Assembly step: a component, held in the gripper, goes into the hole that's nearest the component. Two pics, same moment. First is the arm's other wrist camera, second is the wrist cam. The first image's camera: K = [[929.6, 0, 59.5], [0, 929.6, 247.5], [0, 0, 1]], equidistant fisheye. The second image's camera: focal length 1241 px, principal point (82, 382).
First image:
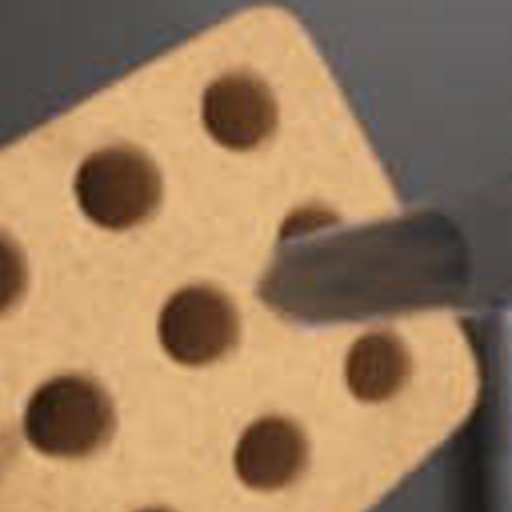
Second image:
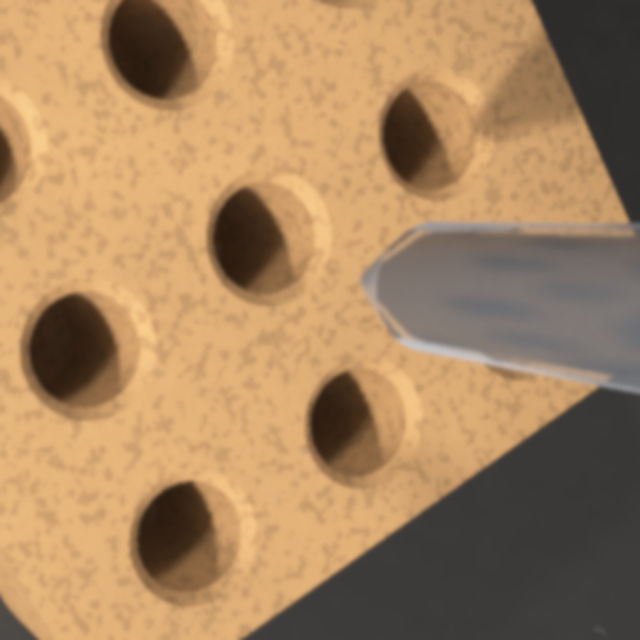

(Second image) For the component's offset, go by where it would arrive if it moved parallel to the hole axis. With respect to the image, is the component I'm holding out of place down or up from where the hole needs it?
down

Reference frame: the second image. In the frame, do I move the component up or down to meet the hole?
up

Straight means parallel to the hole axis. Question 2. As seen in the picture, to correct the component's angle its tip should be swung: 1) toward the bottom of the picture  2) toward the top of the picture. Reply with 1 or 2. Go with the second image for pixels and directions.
1

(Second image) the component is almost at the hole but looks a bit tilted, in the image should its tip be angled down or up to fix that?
its tip should be angled down.

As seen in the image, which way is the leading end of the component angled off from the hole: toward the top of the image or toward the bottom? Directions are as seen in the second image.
top
